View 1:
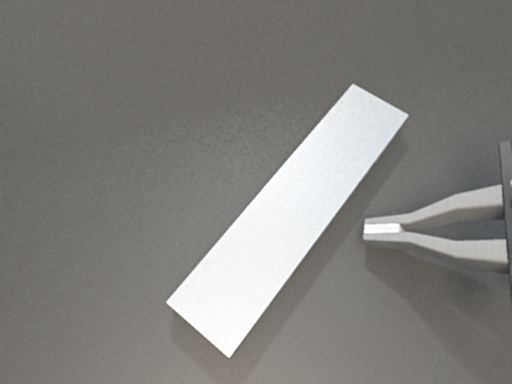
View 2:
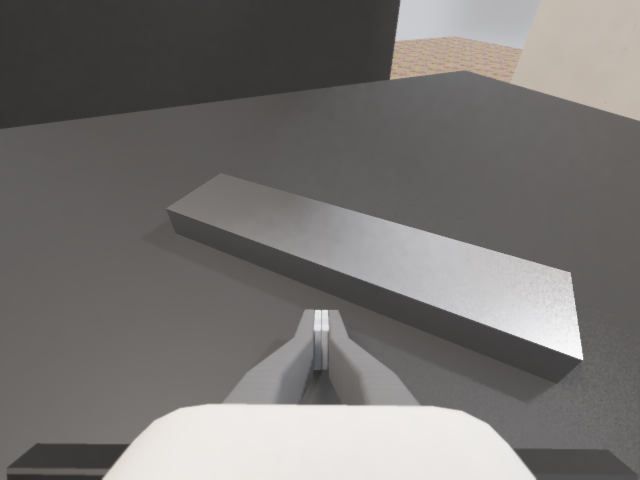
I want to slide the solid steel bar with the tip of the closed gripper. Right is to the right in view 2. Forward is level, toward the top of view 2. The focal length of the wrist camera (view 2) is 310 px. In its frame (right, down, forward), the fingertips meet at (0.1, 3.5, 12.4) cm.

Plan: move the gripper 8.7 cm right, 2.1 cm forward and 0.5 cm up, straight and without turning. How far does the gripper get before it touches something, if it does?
About 2.5 cm

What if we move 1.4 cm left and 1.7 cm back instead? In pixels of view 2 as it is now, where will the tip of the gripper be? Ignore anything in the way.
(283, 368)
